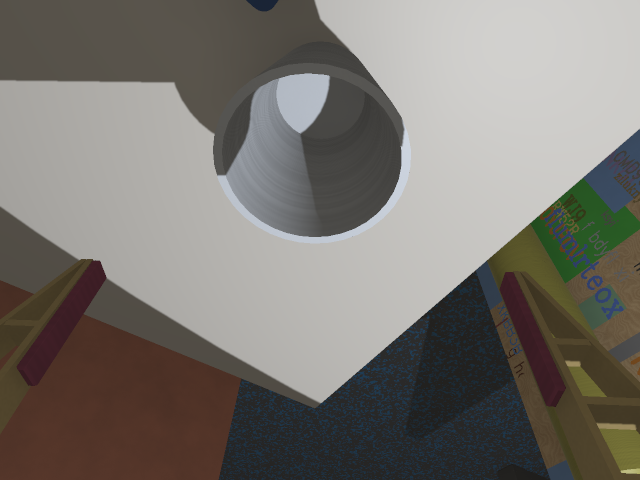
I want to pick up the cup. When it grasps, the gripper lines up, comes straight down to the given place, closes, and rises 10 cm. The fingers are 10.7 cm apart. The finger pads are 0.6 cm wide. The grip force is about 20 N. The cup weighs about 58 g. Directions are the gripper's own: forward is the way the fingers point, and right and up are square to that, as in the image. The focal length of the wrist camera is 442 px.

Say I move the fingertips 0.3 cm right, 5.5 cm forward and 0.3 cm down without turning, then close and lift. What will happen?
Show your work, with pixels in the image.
Open fingertips: (178, 178) and (465, 184)
Their height above the table: 9.1 cm
Way in: clear.
Between the pads: nothing. They close 1.0 cm short of it.
Answer: The fingers miss it, and close on air.
